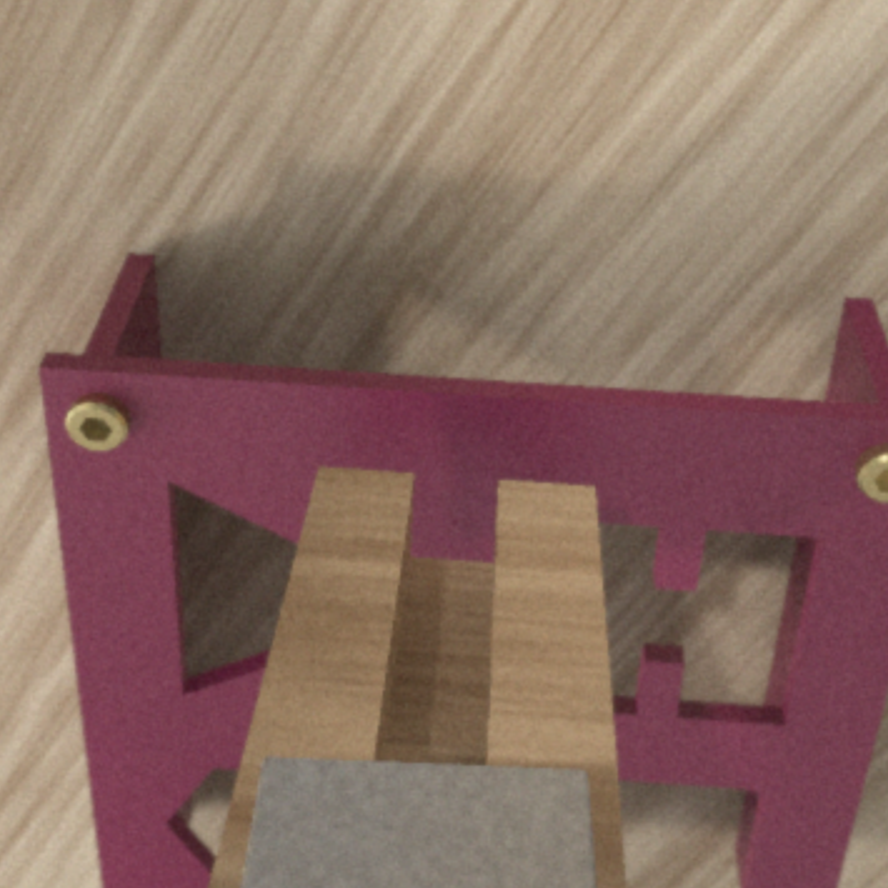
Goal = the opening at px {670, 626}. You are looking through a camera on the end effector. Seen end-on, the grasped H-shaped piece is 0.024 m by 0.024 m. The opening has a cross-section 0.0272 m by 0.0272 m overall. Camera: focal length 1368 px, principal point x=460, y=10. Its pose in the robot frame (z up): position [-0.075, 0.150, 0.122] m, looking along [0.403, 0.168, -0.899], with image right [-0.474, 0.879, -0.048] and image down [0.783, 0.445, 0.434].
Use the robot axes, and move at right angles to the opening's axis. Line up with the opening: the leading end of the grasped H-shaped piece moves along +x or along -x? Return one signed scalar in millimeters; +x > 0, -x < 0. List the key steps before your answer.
Move right ≈ 20.8 mm, along [-0.52, 0.85, 0.00]
Move farther from the camera ≈ 18.3 mm, along [0.85, 0.52, 0.00]
x: 20.8 × -0.52 + 18.3 × 0.85 = 4.7 mm
Answer: 4.7
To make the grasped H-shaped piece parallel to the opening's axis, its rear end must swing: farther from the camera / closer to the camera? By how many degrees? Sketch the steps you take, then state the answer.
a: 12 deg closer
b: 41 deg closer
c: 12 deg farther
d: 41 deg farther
Tip at x=450, y=589
10 mm back along its center line: x=443, y=668
If it were straight, that would be at x=444, y=687
The difference has a component of 16.7 px closer to the camera
At about 8.37 px/mm, that's 16.7 / 8.37 = 2.0 mm
Its rear end leans asin(2.0 / 10) = 12° that way, so its tip points farther from the camera
Answer: c
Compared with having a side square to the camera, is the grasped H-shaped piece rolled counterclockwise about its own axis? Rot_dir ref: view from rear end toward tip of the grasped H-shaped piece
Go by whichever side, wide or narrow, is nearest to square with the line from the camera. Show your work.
Across its tip, its midline runs from x=327, y=579 to x=574, y=598
Square to the camera, that would run from x=327, y=576 to x=574, y=601
So it's rolled about 2° counterclockwise
Answer: Yes
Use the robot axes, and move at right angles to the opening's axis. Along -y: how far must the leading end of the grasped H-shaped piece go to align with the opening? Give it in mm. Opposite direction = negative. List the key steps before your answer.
Move right ≈ 20.8 mm, along [-0.52, 0.85, 0.00]
Move farther from the camera ≈ 18.3 mm, along [0.85, 0.52, 0.00]
y: 20.8 × 0.85 + 18.3 × 0.52 = 27.2 mm
Answer: -27.2
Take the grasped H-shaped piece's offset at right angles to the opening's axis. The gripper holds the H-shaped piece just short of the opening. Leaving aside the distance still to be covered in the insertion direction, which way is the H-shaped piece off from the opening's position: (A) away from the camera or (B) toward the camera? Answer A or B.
B
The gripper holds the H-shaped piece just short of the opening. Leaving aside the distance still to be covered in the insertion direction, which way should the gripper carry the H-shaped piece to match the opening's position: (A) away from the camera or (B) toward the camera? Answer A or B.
A
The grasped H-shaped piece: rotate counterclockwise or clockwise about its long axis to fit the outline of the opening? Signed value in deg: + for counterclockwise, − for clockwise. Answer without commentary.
0
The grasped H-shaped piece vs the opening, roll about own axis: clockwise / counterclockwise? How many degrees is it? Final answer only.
0 deg
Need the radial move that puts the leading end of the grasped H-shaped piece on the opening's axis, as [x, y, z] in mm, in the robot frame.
[4.8, 27.2, 0.0]
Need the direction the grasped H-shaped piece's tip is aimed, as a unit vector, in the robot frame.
[0.17, 0.10, -0.98]
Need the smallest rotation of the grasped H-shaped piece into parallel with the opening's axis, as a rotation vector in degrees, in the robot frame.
[-6, 10, 0]
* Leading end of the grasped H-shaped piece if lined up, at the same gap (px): x=681, y=728
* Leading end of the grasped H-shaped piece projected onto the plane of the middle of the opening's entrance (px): x=457, y=493
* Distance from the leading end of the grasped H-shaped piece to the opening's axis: 27.7 mm
